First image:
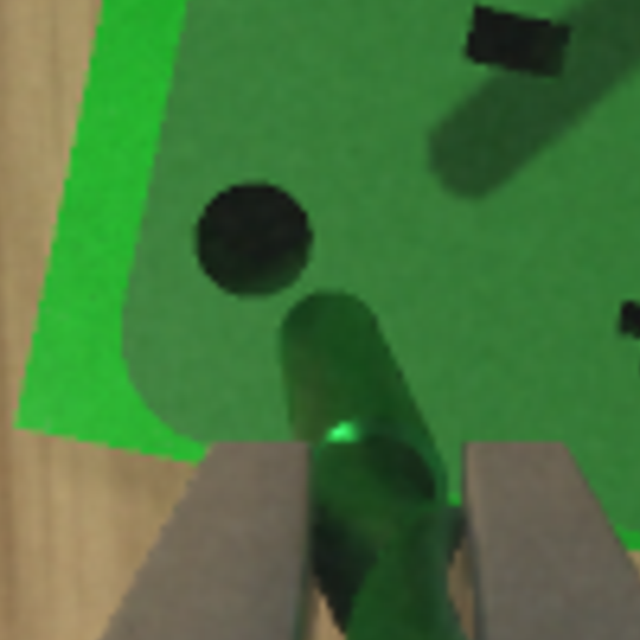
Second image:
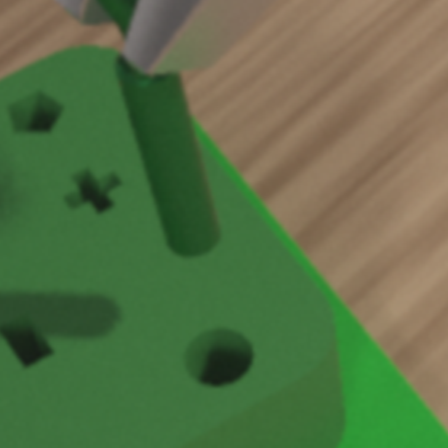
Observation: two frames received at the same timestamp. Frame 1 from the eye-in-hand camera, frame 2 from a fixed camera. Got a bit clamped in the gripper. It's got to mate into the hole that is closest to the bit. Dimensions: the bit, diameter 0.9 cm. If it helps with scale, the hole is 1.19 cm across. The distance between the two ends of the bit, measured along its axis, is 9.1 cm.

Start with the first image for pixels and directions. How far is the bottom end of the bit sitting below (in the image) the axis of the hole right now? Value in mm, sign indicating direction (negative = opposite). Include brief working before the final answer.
Leading end at (328, 339), hole at (253, 240)
Gap along the axis ≈ 21.8 mm
Pushed straight in, it lands at (325, 289)
Its miss has a component of 49.4 px down in the image
Scale that way ≈ 9.81 px/mm
Offset = 49.4 / 9.81 = 5.0 mm
Answer: 5.0
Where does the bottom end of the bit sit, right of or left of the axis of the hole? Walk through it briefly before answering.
Leading end at (328, 339), hole at (253, 240)
Gap along the axis ≈ 21.8 mm
Pushed straight in, it lands at (325, 289)
Its miss has a component of 71.7 px right
Scale that way ≈ 9.93 px/mm
Offset = 71.7 / 9.93 = 7.2 mm
Answer: Right
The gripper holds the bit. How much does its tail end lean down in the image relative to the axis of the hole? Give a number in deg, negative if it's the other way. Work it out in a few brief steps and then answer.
Leading end at (328, 339)
50 mm back along its center line: (393, 549)
If it were straight, that would be at (341, 554)
The difference has a component of 3.7 px up in the image
At about 17.97 px/mm, that's 3.7 / 17.97 = 0.2 mm
Its tail end leans asin(0.2 / 50) = 0° that way
Answer: 0
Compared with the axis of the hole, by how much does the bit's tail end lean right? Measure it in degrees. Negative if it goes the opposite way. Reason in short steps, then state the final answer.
Leading end at (328, 339)
50 mm back along its center line: (393, 549)
If it were straight, that would be at (341, 554)
The difference has a component of 52.0 px right
At about 18.41 px/mm, that's 52.0 / 18.41 = 2.8 mm
Its tail end leans asin(2.8 / 50) = 3° that way, so its leading end points left
Answer: 3
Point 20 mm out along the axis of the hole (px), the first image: (245, 279)
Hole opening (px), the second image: (218, 357)
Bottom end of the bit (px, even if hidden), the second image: (194, 238)
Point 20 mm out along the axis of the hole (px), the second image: (203, 288)
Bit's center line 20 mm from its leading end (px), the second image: (171, 156)
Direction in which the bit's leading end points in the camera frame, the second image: [0.03, 0.53, 0.85]
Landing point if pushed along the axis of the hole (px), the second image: (211, 315)
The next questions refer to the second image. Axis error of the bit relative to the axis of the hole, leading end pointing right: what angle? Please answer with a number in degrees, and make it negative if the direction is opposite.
2
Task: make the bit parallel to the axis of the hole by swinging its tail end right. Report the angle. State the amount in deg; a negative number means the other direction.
2
